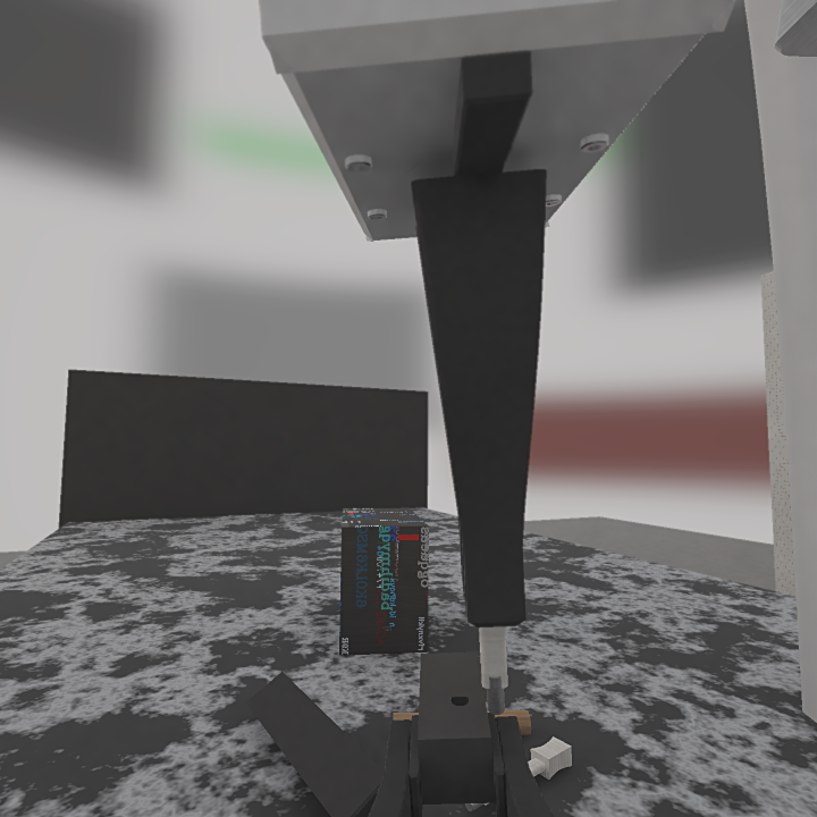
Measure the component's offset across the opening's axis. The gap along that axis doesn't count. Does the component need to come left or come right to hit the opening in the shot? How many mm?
Left, 8.7 mm

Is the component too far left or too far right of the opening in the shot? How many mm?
Right, 8.7 mm

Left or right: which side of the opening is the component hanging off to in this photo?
right

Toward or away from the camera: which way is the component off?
Toward the camera

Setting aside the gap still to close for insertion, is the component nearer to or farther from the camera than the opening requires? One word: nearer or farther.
nearer
